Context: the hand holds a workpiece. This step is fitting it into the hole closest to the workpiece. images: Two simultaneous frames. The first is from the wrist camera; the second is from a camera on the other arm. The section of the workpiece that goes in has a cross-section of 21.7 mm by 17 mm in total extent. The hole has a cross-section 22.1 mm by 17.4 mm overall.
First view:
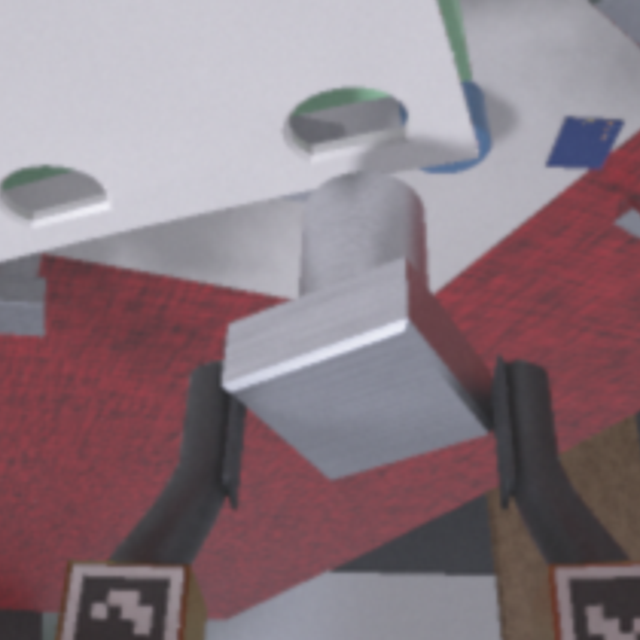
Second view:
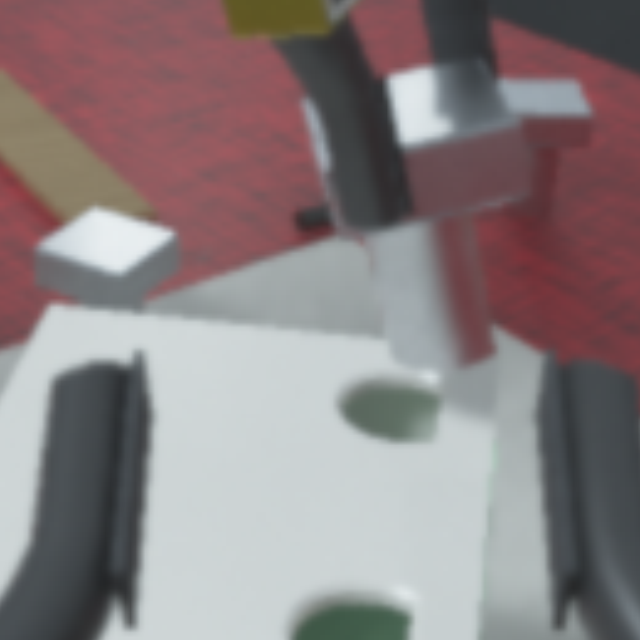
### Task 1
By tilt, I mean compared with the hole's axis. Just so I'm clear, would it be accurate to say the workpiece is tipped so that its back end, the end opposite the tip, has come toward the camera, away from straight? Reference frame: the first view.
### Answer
Yes
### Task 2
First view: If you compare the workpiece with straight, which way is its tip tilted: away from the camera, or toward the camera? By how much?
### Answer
Away from the camera, 14.4 degrees
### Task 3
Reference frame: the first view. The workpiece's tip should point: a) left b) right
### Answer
a
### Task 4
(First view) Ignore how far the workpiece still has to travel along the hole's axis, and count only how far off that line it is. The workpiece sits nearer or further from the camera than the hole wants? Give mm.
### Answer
Further, 7.0 mm.
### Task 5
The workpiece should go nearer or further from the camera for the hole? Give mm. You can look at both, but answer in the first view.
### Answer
Nearer, 7.0 mm.
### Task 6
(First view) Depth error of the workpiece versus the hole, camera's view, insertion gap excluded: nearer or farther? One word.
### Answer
farther
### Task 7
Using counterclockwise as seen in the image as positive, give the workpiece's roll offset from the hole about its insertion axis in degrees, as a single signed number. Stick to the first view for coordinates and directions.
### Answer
14.3
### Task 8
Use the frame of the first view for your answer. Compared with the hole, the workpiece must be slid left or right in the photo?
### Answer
Left
